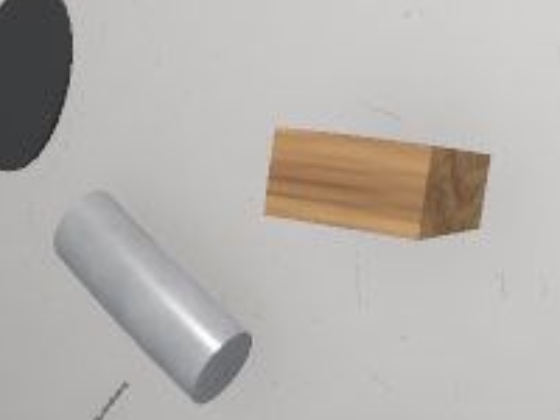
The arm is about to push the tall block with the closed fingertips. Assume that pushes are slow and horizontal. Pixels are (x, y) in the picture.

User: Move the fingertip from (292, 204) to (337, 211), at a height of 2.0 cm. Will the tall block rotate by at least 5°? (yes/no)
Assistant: yes
